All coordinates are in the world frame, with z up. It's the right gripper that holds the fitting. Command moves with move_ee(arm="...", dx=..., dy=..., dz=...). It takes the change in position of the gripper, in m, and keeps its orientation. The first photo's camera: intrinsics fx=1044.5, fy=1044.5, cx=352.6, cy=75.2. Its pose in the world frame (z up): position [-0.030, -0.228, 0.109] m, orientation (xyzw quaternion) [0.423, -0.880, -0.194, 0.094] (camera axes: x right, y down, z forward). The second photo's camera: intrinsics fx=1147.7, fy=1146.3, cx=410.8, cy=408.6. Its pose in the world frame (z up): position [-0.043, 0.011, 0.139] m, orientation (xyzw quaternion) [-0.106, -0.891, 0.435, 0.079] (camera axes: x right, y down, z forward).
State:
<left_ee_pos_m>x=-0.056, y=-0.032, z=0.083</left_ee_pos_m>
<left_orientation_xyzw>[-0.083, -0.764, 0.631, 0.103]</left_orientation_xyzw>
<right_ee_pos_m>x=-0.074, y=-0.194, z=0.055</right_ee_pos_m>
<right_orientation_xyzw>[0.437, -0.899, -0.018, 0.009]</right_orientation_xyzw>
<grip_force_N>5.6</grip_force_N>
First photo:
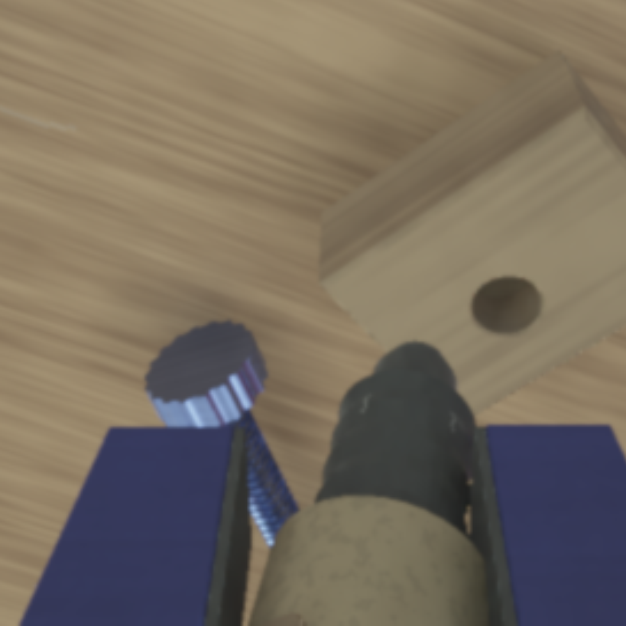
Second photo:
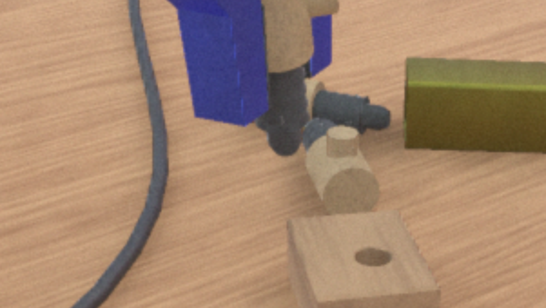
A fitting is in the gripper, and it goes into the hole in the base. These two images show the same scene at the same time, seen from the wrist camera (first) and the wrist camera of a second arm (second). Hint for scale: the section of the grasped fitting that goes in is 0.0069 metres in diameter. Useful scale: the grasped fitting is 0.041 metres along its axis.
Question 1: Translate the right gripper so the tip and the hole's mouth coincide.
move_ee(arm="right", dx=-0.018, dy=0.000, dz=-0.026)

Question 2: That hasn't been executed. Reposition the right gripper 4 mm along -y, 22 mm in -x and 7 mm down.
move_ee(arm="right", dx=-0.022, dy=-0.004, dz=-0.007)
